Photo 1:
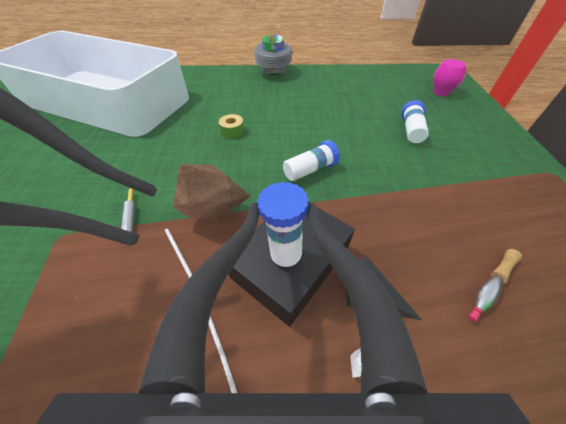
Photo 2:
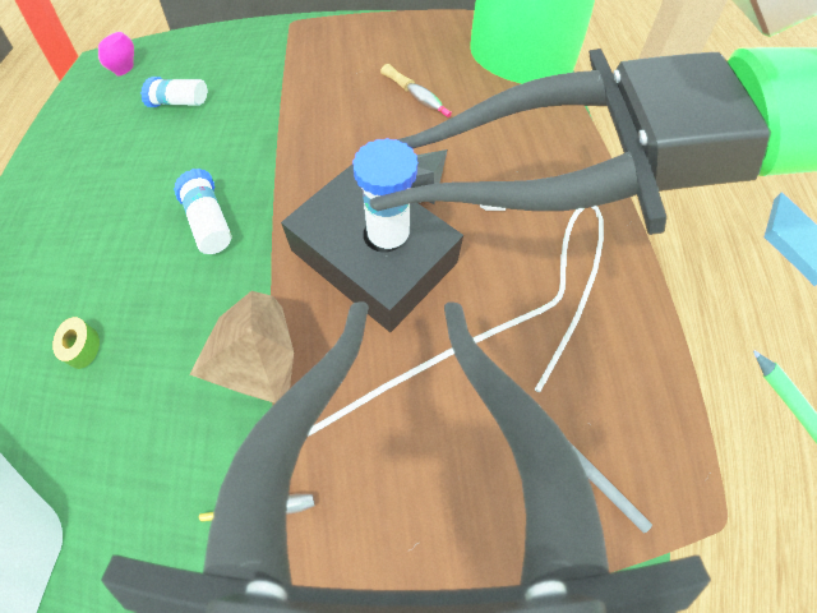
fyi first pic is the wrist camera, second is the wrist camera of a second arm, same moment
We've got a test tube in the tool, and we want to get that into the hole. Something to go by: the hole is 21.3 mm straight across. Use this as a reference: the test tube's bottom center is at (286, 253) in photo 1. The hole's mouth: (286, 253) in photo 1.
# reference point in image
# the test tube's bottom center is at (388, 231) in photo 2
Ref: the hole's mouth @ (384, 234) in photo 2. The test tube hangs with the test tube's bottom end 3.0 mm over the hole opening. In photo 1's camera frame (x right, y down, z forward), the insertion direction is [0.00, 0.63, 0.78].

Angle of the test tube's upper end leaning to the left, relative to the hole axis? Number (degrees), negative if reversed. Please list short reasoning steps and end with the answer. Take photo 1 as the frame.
Bottom at (286, 253)
50 mm back along its center line: (282, 202)
If it were straight, that would be at (287, 202)
The difference has a component of 4.3 px to the left
At about 2.0 px/mm, that's 4.3 / 2.0 = 2.2 mm
Its upper end leans asin(2.2 / 50) = 3° that way, so its bottom points to the right
=> 3
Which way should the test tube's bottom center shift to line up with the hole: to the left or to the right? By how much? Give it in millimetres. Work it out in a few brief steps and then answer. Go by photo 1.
Bottom at (286, 253), hole at (286, 253)
Gap along the axis ≈ 3.0 mm
Pushed straight in, it lands at (286, 255)
Its miss has a component of 0.6 px to the left
Scale that way ≈ 1.52 px/mm
Offset = 0.6 / 1.52 = 0.4 mm
=> 0.4 mm right
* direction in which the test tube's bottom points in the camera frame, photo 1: [0.04, 0.64, 0.77]
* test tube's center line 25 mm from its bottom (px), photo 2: (387, 201)
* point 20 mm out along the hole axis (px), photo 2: (383, 209)
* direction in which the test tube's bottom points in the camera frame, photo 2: [-0.01, 0.36, 0.93]
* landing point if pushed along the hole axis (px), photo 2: (388, 235)
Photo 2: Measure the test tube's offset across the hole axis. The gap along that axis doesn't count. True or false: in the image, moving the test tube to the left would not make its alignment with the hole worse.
True
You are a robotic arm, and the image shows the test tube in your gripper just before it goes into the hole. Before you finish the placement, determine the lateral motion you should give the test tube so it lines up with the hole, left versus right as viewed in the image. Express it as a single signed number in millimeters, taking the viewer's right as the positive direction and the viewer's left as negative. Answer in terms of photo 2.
-2.0 mm
